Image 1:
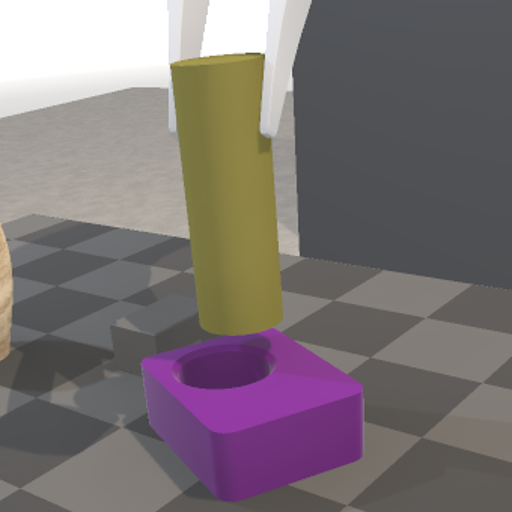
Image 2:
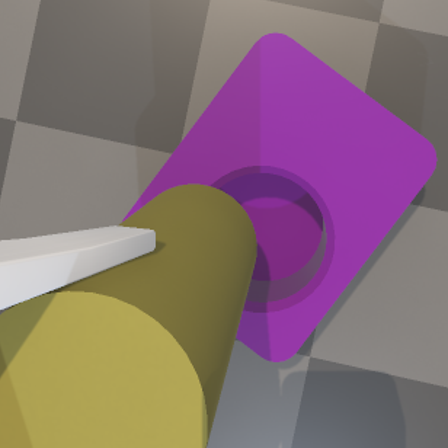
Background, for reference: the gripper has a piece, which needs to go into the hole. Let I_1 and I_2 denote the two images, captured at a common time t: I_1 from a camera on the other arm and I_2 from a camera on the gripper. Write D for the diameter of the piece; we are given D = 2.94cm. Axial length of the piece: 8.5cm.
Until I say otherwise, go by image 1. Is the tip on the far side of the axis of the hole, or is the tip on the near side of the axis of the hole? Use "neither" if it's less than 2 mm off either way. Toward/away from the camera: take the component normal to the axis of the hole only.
far side
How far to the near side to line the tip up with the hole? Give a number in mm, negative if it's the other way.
13.1
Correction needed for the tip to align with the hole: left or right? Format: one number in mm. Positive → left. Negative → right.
7.4
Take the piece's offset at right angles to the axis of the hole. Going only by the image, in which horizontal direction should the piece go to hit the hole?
Leftward
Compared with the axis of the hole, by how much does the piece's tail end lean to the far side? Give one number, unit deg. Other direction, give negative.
1
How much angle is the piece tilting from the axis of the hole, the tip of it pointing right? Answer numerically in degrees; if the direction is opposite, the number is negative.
1
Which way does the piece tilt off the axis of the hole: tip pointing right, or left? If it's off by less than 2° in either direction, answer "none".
none
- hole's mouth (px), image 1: (223, 365)
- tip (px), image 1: (241, 319)
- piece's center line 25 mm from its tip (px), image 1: (235, 250)
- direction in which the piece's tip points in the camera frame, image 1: [0.09, 0.88, 0.47]
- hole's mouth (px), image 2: (261, 239)
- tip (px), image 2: (194, 247)
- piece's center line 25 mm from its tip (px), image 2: (174, 276)
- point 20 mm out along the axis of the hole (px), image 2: (256, 257)
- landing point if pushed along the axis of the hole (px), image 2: (200, 237)
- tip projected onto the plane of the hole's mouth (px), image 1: (243, 348)
